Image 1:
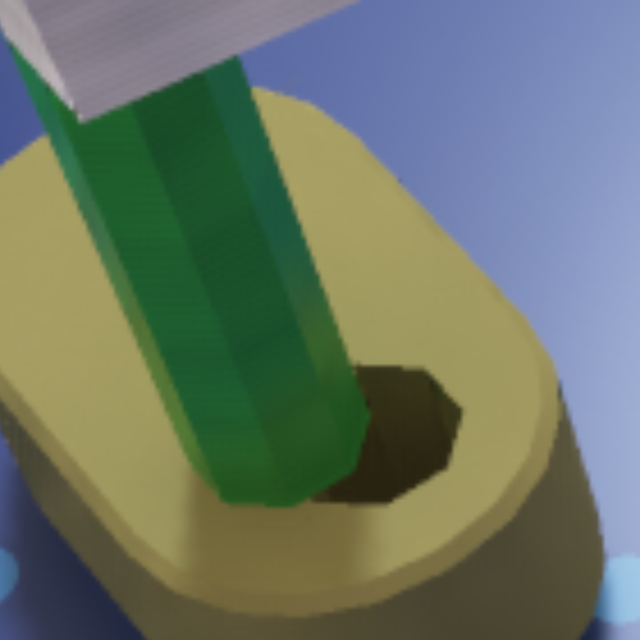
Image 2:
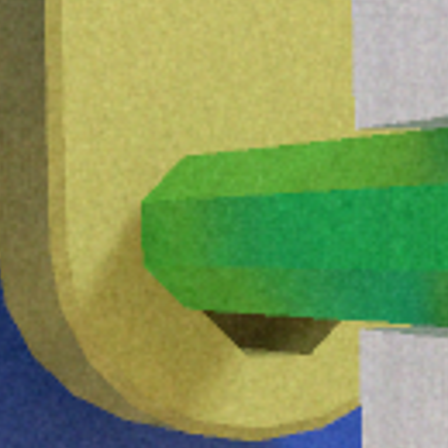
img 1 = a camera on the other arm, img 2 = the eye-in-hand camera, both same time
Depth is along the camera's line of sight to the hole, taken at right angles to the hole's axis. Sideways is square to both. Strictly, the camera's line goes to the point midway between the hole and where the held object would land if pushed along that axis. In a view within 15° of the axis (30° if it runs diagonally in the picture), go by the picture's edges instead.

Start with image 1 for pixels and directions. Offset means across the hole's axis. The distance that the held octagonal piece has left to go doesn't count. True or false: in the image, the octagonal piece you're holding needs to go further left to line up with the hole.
False

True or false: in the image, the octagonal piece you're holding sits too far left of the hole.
True
